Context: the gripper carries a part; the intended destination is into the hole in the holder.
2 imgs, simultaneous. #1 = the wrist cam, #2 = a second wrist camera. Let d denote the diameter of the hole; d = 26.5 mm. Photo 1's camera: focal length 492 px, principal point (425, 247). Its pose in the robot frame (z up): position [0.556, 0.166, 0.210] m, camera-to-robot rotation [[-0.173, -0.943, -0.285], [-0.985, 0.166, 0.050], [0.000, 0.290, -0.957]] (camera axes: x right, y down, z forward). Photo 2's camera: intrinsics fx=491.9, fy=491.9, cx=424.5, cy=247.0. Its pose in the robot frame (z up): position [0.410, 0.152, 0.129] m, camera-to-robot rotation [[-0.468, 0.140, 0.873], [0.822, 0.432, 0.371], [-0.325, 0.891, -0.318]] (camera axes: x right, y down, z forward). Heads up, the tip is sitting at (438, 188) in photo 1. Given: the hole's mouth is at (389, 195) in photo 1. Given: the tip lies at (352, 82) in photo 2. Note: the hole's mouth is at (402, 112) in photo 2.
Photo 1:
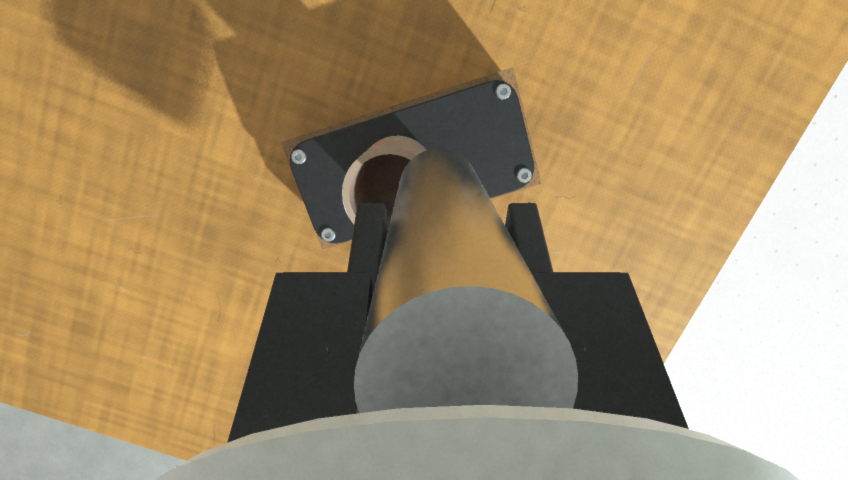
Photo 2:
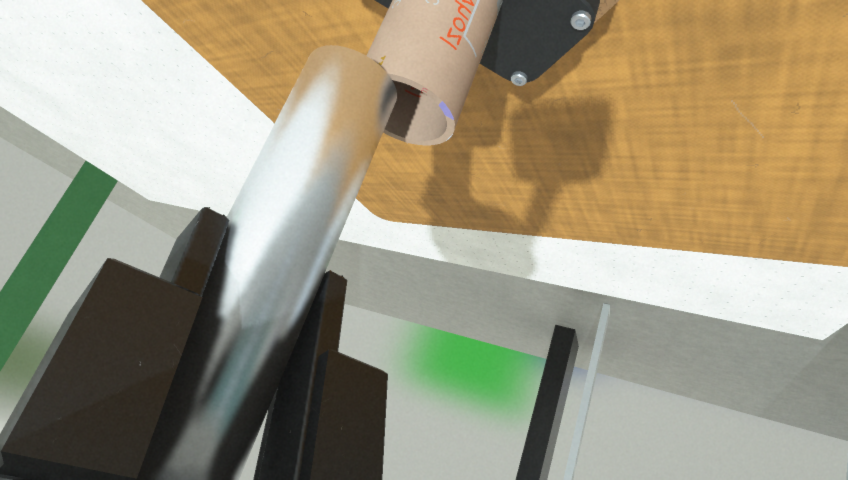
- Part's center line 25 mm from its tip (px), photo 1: (441, 207)
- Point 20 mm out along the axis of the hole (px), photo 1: (385, 208)
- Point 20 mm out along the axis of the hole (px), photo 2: (377, 171)
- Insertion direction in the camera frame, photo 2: [0.33, -0.89, 0.32]
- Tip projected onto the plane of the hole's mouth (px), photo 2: (353, 80)
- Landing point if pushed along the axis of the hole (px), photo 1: (438, 187)
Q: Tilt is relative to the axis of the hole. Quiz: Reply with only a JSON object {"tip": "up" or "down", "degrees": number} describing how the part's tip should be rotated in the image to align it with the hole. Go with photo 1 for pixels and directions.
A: {"tip": "down", "degrees": 2}
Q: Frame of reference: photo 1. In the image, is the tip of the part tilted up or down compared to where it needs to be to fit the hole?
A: up
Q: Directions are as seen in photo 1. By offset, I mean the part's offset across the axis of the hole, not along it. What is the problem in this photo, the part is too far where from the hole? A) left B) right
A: B
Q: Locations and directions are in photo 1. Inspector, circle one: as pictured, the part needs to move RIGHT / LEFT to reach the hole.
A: Left
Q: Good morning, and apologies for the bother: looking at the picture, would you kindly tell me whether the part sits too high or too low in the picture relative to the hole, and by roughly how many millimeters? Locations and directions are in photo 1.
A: Too high, by 2 mm
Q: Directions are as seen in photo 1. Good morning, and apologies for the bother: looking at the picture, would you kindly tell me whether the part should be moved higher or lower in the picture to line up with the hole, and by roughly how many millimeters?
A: Lower, by 2 mm
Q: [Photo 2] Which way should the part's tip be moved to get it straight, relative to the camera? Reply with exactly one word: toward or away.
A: toward
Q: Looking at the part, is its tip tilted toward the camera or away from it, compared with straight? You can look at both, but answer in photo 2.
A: away
